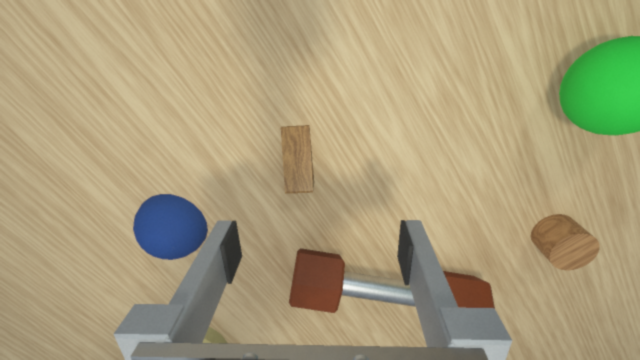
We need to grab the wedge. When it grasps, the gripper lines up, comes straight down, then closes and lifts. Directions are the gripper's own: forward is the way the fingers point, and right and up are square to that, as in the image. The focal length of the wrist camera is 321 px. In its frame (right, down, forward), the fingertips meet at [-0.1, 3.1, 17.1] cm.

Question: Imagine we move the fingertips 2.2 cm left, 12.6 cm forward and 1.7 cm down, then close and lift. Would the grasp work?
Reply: Yes

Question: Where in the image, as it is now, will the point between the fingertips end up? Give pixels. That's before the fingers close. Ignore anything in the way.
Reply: [301, 170]

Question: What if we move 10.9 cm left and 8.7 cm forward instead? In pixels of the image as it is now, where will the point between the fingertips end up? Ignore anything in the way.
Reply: [186, 171]

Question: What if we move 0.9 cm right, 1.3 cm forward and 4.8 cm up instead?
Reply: [333, 144]

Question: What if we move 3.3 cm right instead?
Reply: [380, 238]

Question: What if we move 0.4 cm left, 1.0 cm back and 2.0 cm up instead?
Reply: [307, 216]

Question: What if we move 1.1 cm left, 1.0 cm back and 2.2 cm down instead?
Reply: [298, 284]

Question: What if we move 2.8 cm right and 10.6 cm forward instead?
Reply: [358, 160]

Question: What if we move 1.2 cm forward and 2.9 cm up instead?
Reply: [317, 180]

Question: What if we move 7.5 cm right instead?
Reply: [460, 238]
